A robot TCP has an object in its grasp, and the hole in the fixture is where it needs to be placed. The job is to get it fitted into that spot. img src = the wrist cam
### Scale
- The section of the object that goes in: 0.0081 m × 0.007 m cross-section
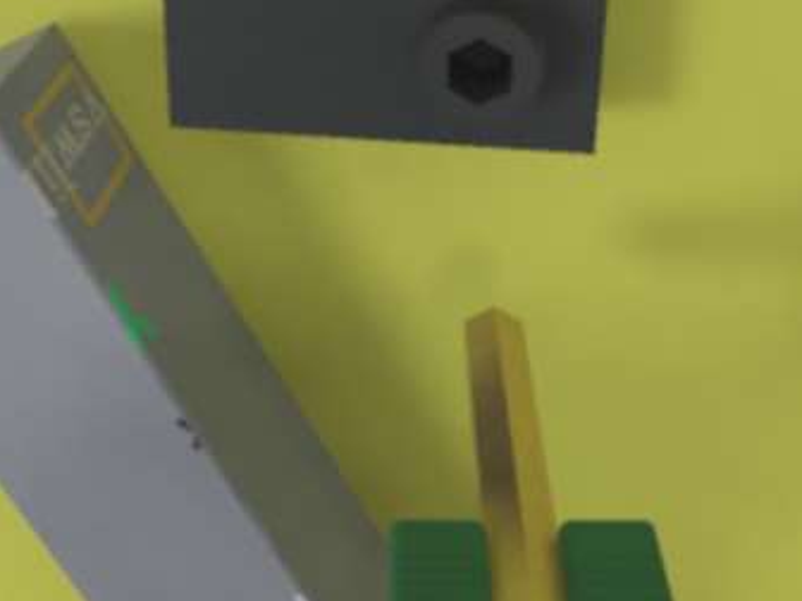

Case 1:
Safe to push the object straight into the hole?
No. Tilt the object's back end 7° left, pivoting on its leading end. Shift the object 4.4 mm left and 33.0 mm towards the camera. Then push it straight in.

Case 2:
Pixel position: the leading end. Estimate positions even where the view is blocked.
(492, 332)

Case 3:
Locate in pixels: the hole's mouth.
(479, 72)

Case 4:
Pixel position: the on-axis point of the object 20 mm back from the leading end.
(506, 441)

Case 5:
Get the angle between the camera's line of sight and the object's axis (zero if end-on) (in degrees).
35

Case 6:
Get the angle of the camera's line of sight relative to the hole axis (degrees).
25

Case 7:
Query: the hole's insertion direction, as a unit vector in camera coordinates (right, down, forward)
[0.12, -0.39, 0.91]

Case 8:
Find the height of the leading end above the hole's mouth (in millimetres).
2.6

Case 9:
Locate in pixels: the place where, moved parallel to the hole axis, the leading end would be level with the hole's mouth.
(493, 320)

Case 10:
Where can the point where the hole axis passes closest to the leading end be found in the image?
(478, 81)

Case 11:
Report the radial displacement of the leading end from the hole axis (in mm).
33.3

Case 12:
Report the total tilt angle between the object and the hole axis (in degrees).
7
